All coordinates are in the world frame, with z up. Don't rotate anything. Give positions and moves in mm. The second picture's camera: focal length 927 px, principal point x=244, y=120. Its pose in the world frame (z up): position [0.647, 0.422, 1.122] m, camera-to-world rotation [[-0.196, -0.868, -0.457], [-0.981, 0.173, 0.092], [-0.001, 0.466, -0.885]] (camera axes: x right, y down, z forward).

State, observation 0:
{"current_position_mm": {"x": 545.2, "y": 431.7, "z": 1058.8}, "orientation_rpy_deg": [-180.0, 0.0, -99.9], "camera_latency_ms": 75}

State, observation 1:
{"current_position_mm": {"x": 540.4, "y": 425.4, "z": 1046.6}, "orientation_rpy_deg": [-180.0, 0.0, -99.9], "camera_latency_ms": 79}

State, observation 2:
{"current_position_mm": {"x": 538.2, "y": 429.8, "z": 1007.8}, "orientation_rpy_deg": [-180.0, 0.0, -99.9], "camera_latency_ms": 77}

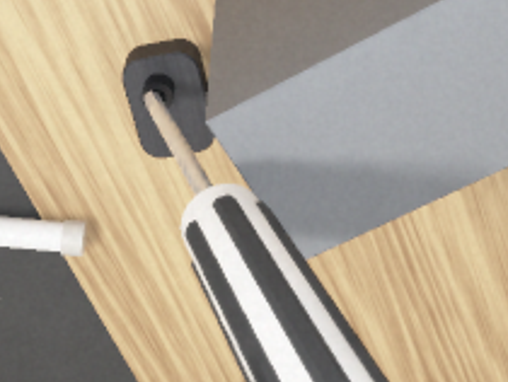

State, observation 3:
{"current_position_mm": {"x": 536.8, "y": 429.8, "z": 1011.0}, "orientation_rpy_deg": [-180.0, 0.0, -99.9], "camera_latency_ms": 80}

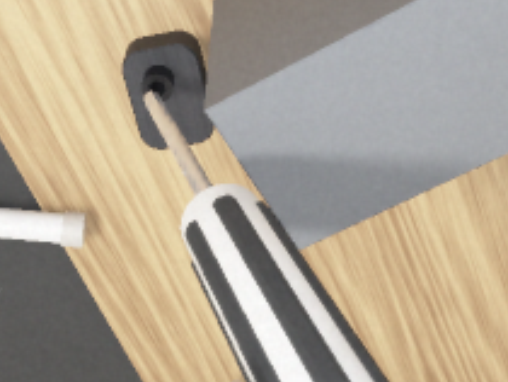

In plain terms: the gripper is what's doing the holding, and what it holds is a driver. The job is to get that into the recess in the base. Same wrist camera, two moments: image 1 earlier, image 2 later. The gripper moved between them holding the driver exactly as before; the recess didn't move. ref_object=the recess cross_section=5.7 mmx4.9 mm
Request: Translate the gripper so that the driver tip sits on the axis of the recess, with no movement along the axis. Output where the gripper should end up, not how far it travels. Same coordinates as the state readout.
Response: {"x": 537.0, "y": 428.4, "z": 1011.0}
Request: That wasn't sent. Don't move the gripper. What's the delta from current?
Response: {"x": 0.0, "y": 0.0, "z": 0.0}
